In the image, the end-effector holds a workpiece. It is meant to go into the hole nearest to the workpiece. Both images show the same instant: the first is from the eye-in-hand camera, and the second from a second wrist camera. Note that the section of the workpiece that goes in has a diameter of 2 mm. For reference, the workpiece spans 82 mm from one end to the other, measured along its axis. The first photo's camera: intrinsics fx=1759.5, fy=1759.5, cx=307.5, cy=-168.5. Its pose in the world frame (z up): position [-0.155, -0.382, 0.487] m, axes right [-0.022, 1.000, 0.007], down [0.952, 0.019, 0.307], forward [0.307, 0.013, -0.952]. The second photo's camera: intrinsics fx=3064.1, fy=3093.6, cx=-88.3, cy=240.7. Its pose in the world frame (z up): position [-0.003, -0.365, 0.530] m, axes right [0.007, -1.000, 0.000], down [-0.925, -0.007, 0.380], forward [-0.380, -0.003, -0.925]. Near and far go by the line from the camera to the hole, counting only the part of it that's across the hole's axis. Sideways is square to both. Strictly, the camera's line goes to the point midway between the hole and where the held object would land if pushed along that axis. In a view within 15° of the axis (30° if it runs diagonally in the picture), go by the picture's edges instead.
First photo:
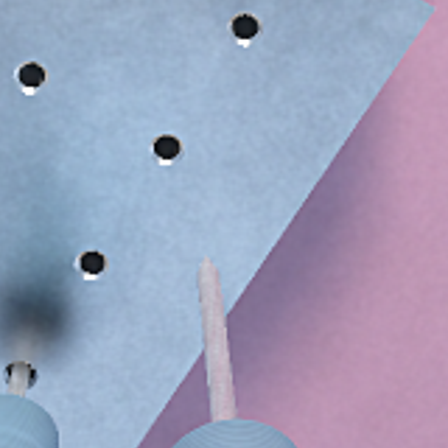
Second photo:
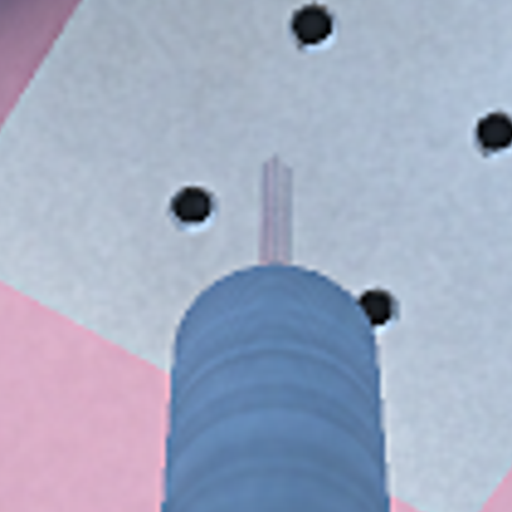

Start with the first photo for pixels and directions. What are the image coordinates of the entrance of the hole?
(166, 149)
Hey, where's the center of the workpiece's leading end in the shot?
(206, 257)
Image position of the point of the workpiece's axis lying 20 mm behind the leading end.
(221, 395)
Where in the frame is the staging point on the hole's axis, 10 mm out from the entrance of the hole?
(159, 200)
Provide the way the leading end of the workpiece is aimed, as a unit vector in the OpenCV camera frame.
[-0.11, -0.31, 0.94]
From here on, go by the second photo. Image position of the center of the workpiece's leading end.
(274, 157)
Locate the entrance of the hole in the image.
(313, 28)
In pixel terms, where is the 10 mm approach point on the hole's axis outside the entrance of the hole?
(331, 76)
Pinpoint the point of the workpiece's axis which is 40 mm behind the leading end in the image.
(275, 437)
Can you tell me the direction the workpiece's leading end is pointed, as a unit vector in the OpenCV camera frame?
[0.11, -0.38, 0.92]
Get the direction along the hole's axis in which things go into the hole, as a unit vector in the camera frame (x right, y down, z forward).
[0.00, -0.38, 0.93]
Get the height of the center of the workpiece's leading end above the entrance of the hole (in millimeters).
22 mm
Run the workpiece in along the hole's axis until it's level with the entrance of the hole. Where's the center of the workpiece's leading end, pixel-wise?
(240, 44)
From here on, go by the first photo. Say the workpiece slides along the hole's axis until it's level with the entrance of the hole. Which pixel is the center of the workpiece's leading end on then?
(216, 140)
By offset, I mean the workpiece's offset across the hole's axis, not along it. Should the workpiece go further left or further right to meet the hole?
left
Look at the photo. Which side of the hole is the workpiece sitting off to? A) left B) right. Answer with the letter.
B
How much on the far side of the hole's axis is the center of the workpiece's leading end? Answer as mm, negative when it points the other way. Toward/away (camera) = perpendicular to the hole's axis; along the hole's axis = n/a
-2
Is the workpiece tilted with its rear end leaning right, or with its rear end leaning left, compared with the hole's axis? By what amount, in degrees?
Right, 6°
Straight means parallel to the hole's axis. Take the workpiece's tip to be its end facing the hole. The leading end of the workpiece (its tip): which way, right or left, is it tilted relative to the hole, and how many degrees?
Left, 6°
